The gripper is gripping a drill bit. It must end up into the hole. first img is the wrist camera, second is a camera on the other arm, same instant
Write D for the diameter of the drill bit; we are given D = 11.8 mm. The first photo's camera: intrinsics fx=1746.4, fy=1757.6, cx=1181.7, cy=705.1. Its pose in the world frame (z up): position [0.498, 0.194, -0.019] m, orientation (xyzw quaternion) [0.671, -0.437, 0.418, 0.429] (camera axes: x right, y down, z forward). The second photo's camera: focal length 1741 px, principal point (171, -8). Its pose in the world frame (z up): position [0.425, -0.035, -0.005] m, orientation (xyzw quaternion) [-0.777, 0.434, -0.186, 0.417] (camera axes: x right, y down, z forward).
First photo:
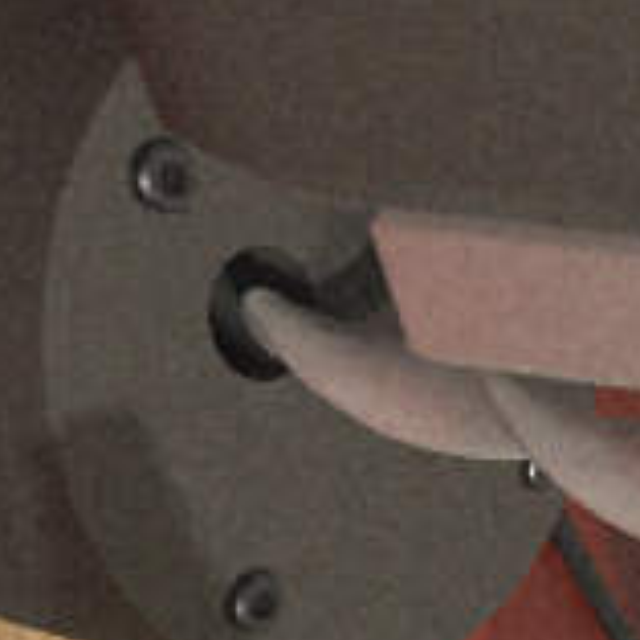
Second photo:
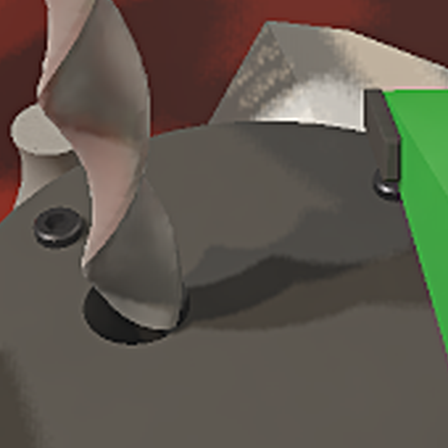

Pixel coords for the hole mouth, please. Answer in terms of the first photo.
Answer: (264, 314)

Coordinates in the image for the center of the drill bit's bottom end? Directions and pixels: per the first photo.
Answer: (282, 328)

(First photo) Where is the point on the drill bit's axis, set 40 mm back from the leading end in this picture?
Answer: (610, 457)

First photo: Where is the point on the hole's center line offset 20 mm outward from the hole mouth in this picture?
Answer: (430, 345)

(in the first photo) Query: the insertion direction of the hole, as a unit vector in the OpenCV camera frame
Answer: [-0.94, -0.21, 0.28]

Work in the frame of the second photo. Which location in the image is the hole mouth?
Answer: (136, 304)

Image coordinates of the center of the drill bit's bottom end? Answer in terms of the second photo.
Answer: (139, 302)

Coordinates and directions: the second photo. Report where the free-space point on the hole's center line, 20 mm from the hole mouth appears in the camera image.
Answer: (122, 182)

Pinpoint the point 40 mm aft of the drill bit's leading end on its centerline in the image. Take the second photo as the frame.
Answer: (89, 78)

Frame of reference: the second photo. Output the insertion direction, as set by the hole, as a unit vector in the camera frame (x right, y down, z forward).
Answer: [0.07, 0.81, 0.58]

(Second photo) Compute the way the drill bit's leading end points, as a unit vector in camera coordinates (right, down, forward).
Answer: [0.12, 0.71, 0.69]

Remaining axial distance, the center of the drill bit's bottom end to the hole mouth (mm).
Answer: 1.6 mm

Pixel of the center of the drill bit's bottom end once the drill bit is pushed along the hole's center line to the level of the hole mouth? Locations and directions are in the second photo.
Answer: (140, 311)

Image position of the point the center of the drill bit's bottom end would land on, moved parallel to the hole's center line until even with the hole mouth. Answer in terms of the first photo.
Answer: (269, 326)

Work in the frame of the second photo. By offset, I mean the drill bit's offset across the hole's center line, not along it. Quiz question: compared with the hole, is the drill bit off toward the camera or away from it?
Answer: Toward it

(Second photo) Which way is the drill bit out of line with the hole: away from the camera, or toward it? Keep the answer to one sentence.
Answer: It is out of line toward the camera.

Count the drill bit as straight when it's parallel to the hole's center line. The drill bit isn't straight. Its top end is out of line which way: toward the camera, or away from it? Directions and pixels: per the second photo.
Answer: toward

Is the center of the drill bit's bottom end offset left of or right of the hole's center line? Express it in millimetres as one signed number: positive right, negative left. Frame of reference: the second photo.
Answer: 0.3

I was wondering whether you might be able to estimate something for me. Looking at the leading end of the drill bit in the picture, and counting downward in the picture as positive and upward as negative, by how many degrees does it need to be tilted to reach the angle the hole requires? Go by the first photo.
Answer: +9°

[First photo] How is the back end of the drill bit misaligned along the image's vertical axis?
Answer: Tilted down
